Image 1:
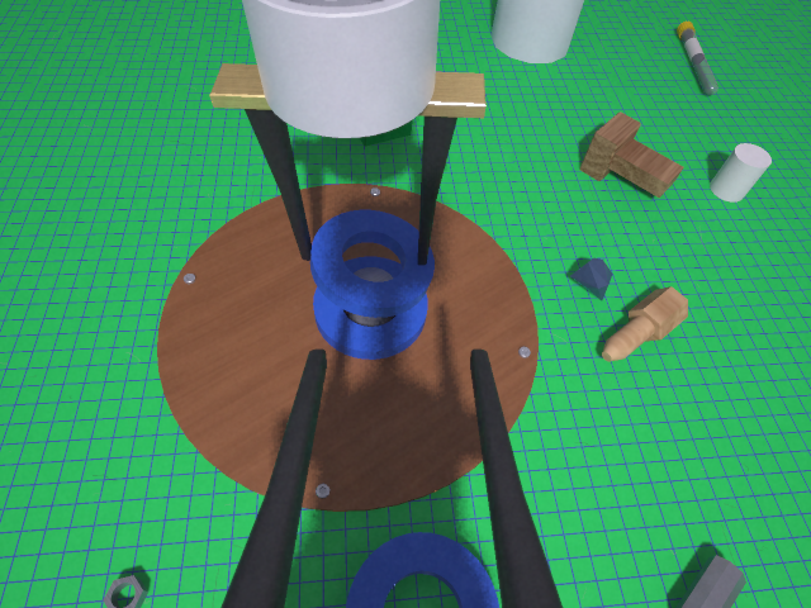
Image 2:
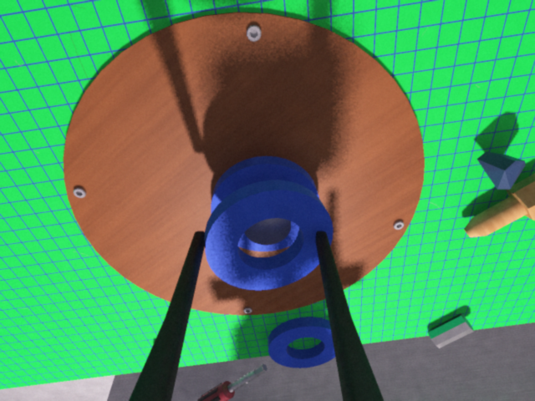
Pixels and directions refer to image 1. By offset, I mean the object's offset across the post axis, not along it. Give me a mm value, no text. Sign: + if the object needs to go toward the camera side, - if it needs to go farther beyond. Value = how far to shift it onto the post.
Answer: 5.0
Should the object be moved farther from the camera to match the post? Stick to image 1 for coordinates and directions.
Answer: No
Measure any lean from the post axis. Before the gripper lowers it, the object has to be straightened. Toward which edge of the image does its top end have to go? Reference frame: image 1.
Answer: Left
